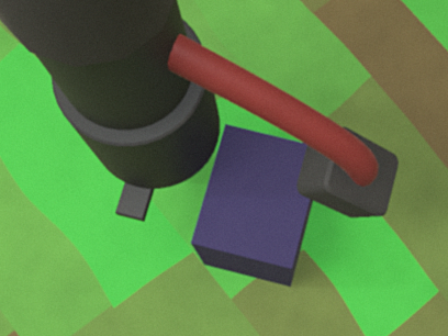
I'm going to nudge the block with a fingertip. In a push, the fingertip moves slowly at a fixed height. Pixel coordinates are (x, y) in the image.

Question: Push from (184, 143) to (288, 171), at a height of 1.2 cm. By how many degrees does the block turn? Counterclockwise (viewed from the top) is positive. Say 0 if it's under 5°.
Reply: -37
